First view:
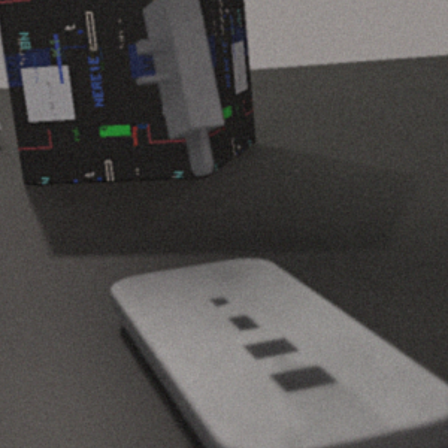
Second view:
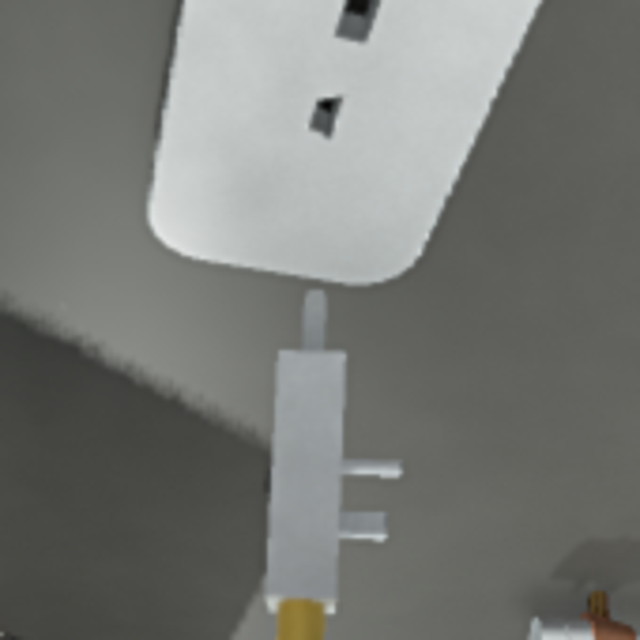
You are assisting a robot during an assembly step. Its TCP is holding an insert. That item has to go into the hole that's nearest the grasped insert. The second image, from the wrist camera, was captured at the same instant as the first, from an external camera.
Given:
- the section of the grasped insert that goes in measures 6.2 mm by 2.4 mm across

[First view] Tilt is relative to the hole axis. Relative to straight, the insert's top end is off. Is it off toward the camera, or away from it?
away

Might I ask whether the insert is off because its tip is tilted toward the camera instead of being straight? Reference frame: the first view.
Yes

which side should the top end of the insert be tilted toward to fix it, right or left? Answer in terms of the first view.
right

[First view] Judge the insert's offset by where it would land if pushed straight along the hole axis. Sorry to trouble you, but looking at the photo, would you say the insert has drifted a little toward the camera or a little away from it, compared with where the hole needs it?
away
